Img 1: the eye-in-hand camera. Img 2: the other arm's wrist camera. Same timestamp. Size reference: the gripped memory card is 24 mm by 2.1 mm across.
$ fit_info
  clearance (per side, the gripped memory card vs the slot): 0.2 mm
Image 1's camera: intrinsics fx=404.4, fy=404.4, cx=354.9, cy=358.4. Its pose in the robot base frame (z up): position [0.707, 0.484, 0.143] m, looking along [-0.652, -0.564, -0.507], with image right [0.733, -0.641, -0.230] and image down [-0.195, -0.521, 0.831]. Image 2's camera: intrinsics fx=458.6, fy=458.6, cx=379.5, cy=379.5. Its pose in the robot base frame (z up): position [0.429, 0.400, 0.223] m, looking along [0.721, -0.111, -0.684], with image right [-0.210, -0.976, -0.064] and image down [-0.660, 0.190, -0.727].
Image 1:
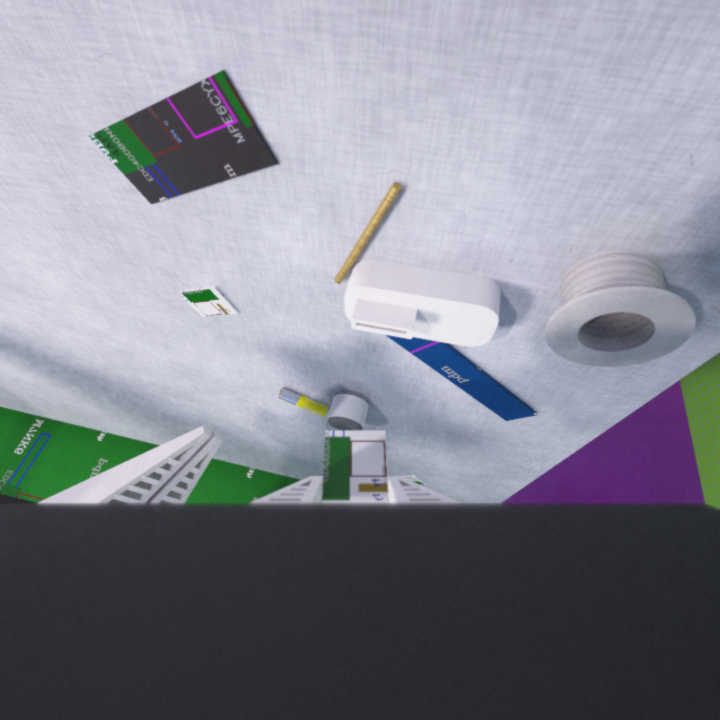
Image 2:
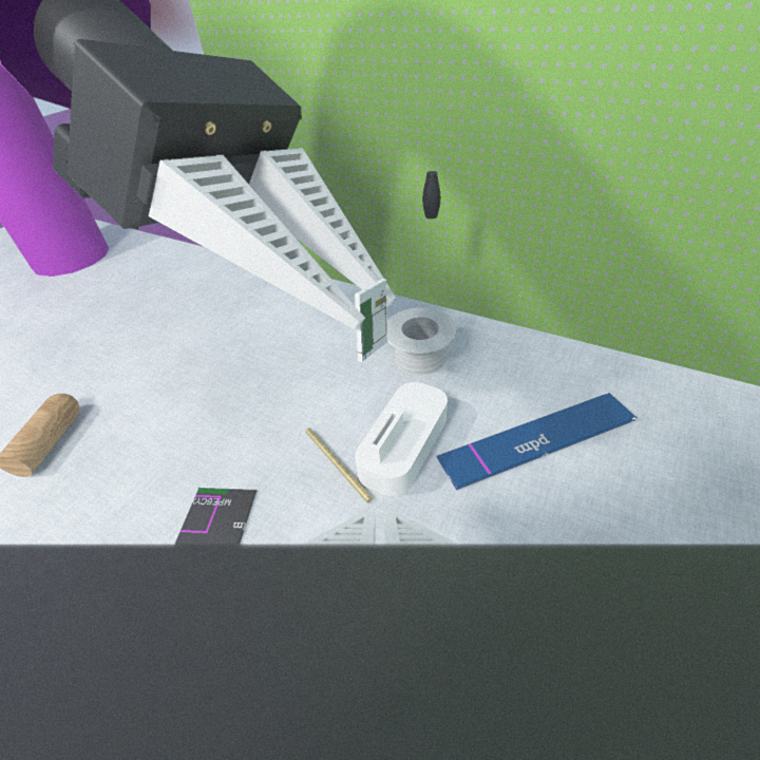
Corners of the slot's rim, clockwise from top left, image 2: x=392, y=412, x=396, y=413, x=376, y=444, x=372, y=443
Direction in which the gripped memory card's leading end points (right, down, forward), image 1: [0.00, -0.81, 0.59]
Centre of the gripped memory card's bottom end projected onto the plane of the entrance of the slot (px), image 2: x=380, y=426
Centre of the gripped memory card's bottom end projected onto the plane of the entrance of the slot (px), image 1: x=381, y=325
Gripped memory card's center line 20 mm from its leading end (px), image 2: x=372, y=312
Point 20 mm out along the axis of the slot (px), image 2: x=382, y=403
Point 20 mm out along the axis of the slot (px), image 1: x=372, y=364
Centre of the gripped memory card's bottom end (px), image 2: x=373, y=351
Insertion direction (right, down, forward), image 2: [0.06, 0.73, 0.68]
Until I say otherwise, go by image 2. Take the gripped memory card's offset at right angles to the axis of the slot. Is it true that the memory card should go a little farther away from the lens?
No
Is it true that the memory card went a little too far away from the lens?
Yes
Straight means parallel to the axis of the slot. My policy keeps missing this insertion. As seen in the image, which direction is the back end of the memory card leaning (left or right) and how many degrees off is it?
Right, 3 degrees
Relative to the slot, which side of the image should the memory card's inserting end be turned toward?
Right
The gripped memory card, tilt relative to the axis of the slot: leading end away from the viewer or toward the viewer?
Toward
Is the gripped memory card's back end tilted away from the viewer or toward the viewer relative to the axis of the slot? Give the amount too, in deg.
14° away
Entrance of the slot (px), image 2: x=385, y=428
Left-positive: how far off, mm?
2.5 mm
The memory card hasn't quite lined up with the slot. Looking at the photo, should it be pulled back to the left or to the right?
It should be pulled back to the right.
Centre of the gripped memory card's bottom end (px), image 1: x=355, y=431
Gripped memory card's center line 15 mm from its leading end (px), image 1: x=355, y=467
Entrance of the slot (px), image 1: x=381, y=329
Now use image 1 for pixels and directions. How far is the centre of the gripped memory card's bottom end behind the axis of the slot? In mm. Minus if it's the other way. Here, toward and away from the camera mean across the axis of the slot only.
-2.9
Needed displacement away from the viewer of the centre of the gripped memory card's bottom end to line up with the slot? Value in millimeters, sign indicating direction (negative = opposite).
2.9
